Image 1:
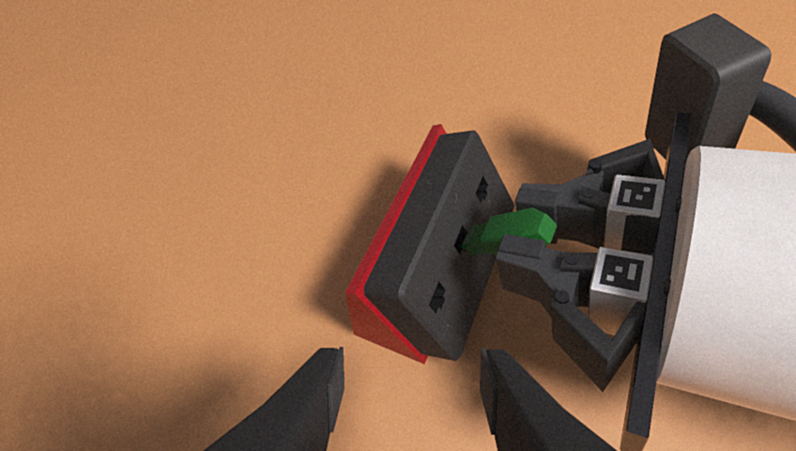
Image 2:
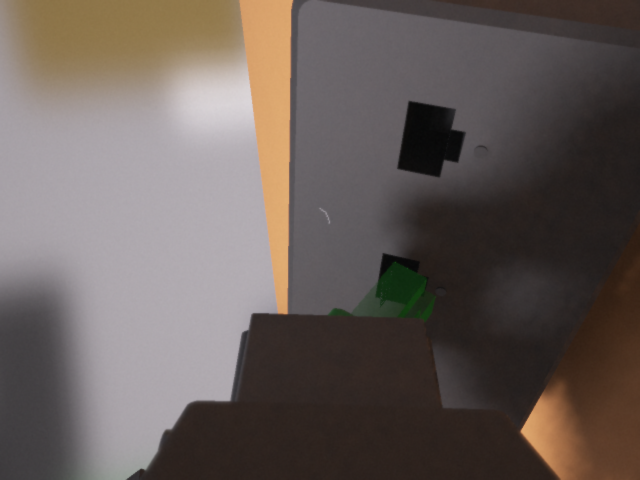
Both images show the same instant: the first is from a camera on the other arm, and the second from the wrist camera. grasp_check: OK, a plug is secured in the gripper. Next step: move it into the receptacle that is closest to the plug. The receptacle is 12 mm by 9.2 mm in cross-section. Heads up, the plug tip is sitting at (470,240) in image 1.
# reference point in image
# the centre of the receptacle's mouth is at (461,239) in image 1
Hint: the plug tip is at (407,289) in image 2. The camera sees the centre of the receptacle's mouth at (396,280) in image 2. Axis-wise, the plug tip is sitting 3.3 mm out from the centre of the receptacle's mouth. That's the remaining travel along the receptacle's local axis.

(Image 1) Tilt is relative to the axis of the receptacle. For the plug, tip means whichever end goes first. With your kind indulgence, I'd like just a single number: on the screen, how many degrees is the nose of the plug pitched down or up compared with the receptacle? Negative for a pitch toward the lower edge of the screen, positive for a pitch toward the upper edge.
-7°
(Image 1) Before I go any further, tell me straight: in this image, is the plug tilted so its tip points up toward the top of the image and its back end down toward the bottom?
No
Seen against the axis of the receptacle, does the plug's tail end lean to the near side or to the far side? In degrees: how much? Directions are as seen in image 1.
Near side, 19 degrees
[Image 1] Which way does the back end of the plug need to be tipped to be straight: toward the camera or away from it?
The back end needs to be tipped away from the camera.
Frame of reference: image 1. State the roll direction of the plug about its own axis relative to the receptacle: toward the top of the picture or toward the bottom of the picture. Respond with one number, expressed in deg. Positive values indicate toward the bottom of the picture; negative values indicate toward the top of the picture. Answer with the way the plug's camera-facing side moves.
1
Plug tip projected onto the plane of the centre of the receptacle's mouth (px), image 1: (464,240)
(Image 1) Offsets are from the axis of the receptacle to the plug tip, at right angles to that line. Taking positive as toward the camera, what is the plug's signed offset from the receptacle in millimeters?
-2.8 mm
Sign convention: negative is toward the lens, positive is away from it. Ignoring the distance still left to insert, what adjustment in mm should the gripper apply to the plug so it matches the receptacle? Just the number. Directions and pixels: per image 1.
-2.8
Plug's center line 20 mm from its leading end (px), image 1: (502,235)
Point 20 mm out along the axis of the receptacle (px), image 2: (375,362)
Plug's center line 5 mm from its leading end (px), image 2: (393,307)
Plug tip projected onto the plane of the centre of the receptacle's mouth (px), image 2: (410,277)
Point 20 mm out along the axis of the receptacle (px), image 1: (501,240)
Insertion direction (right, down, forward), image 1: [-0.79, 0.00, 0.62]
